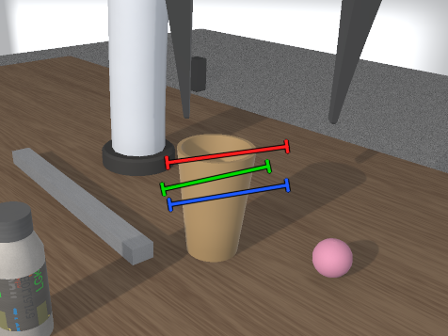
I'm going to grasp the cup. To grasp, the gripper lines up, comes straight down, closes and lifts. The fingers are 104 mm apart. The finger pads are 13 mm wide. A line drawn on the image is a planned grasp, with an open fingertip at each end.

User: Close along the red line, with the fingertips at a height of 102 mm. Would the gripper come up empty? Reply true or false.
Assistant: true
